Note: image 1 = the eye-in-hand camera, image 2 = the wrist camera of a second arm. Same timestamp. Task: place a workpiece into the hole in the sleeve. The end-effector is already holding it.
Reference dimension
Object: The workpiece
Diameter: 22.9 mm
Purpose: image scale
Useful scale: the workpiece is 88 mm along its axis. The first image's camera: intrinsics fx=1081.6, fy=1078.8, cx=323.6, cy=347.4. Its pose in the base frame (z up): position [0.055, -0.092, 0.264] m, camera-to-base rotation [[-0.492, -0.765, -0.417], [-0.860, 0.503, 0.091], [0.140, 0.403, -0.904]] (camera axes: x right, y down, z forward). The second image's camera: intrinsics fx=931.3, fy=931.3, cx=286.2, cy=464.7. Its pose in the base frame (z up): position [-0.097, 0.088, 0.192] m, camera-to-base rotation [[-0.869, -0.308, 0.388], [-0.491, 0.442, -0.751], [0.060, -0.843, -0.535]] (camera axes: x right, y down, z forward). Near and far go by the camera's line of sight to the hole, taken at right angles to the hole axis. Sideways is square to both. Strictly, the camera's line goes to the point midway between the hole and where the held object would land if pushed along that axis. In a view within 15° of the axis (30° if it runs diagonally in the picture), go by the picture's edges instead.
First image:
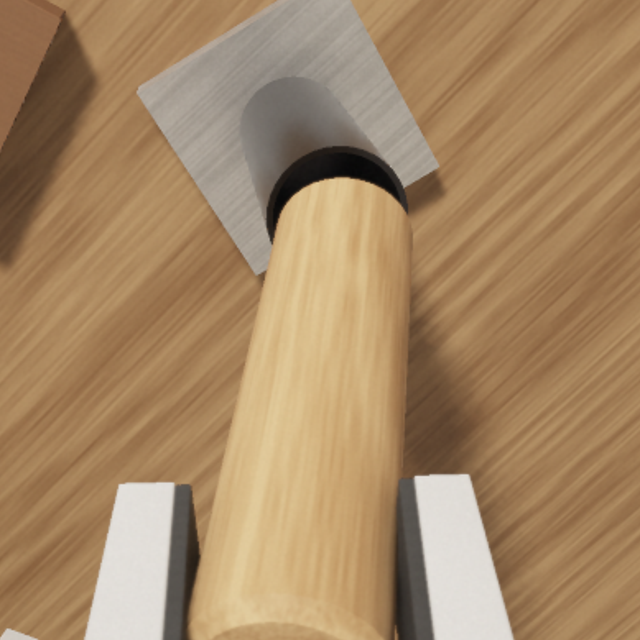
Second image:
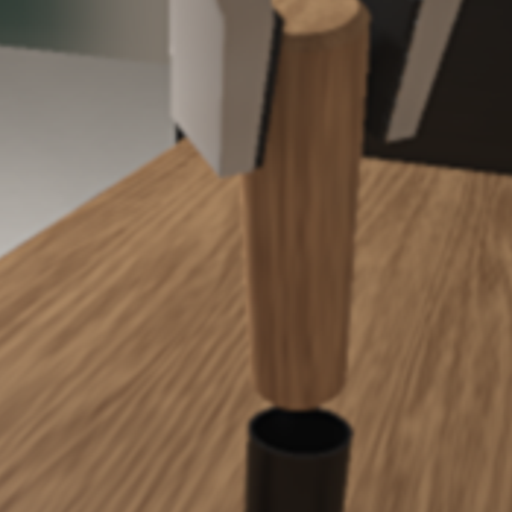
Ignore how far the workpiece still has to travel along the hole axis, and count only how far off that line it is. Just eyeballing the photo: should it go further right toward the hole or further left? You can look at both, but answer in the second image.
It should go further right.

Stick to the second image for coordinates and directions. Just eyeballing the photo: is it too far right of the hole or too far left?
It's too far left.

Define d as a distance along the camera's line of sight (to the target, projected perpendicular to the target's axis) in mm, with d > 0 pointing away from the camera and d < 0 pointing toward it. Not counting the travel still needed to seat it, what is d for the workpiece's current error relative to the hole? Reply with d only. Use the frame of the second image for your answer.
0.8

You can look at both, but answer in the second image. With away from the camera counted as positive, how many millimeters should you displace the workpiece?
-0.8 mm

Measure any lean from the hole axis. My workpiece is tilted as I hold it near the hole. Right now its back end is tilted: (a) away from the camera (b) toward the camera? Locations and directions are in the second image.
b

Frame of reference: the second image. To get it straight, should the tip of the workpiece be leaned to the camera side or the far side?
Lean it 19° to the camera side.

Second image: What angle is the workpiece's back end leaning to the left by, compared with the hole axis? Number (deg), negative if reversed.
3

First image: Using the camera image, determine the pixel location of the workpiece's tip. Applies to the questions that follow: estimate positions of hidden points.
(345, 231)

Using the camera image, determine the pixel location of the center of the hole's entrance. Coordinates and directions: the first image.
(337, 216)

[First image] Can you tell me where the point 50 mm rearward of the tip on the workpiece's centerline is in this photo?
(317, 433)

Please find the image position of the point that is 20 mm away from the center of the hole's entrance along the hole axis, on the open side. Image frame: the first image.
(356, 252)

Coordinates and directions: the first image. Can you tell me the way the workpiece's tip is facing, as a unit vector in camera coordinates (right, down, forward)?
[0.09, -0.62, 0.78]

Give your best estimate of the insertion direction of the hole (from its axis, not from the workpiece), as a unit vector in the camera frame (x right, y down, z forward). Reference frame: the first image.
[-0.14, -0.40, 0.90]

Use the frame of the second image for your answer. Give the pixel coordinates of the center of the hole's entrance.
(300, 429)

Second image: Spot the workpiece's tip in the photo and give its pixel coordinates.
(298, 379)

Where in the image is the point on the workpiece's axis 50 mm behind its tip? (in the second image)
(299, 201)

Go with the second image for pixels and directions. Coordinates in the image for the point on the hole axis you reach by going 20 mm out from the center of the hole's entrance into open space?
(306, 355)

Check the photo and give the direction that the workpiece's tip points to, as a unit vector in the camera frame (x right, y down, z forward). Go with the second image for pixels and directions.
[0.01, 0.62, 0.78]

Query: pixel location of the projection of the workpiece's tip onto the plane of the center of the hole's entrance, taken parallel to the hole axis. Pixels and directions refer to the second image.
(294, 427)

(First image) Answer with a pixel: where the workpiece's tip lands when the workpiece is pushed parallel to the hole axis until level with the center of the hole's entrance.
(333, 209)
